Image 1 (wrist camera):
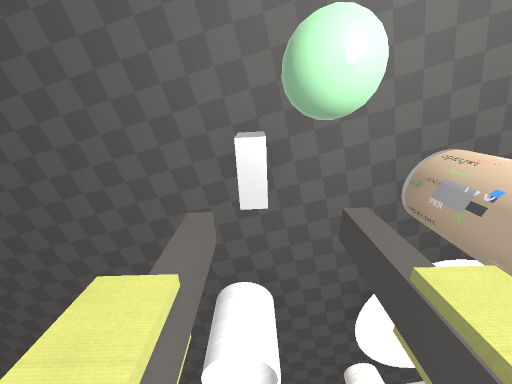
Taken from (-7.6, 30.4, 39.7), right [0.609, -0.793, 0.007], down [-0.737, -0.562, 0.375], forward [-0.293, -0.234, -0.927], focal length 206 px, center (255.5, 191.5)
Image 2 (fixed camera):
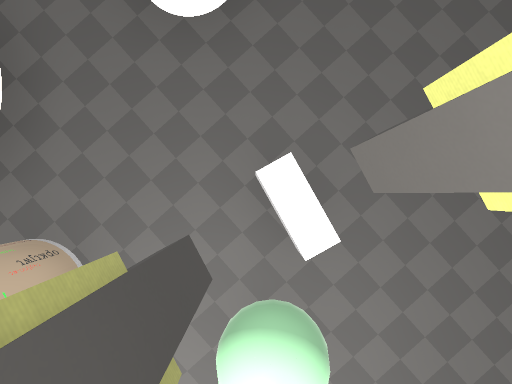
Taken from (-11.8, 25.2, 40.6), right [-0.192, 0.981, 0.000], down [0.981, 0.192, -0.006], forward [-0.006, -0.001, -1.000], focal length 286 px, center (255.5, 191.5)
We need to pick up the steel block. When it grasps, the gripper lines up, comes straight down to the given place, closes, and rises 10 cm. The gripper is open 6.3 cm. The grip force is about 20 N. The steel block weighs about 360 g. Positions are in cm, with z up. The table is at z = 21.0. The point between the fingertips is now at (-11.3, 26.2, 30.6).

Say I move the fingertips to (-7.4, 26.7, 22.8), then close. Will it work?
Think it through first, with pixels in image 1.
Open fingertips: (254, 137) and (333, 134)
Their height above the table: 1.8 cm
Way in: a finger hits the steel block at (239, 151).
Answer: No.

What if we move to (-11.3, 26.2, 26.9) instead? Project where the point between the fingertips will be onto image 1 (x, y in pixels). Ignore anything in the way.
(271, 195)

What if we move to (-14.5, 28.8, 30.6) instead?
(199, 241)

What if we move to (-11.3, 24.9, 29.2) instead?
(291, 223)

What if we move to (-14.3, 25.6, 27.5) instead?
(250, 236)

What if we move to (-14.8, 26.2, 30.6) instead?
(237, 267)

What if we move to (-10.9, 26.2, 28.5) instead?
(277, 202)

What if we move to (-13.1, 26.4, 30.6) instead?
(252, 246)

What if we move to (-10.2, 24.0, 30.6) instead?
(322, 231)
